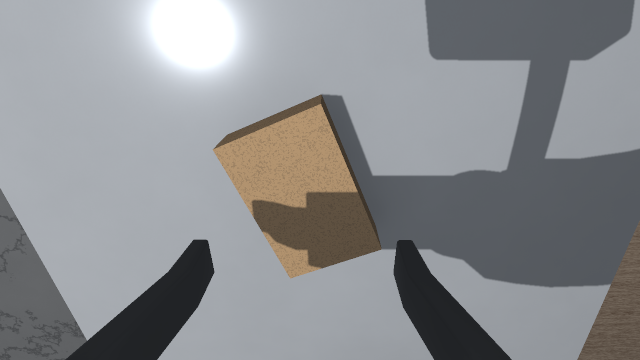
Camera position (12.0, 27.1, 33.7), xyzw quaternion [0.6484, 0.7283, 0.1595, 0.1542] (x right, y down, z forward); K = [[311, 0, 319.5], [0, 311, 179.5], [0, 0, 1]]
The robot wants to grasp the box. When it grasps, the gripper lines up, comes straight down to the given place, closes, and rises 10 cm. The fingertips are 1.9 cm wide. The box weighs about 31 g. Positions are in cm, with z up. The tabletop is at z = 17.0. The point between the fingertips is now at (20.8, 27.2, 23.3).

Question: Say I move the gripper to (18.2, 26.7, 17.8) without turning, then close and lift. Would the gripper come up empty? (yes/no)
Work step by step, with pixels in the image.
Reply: Open fingertips: (234, 154) and (377, 154)
Their height above the table: 0.8 cm
Way in: a finger hits the box at (213, 149).
Answer: yes

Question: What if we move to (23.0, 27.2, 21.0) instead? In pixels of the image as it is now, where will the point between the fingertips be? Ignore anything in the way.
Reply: (301, 262)
